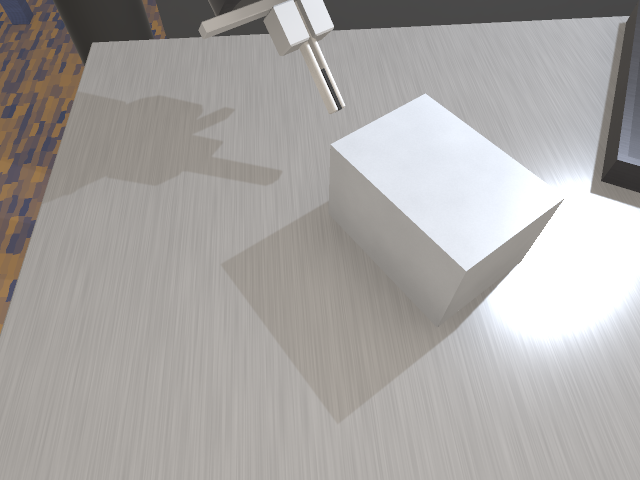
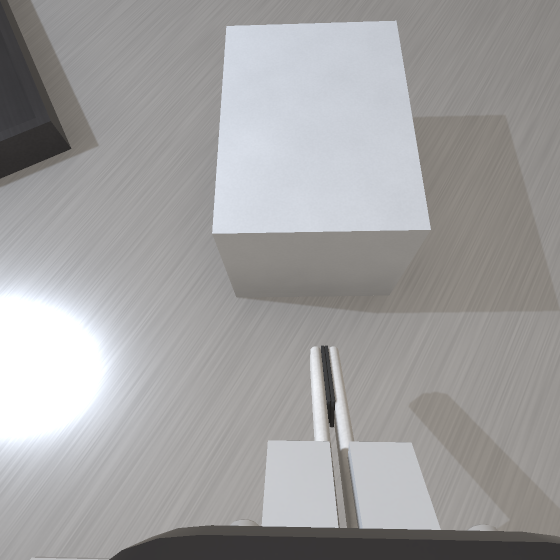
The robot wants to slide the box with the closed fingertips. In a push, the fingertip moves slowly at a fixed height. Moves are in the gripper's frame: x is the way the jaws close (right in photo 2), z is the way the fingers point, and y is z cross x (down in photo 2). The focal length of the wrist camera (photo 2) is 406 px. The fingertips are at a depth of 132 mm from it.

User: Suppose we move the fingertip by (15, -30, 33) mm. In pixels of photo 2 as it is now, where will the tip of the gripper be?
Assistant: (360, 235)

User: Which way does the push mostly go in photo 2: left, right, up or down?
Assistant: up

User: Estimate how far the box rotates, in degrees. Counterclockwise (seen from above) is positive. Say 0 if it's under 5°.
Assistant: 6

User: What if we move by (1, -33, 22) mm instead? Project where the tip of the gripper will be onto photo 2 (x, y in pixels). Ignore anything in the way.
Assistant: (325, 237)

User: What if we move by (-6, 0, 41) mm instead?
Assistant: (302, 298)

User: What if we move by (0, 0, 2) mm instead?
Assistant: (323, 353)

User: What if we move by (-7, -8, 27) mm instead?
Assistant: (300, 297)
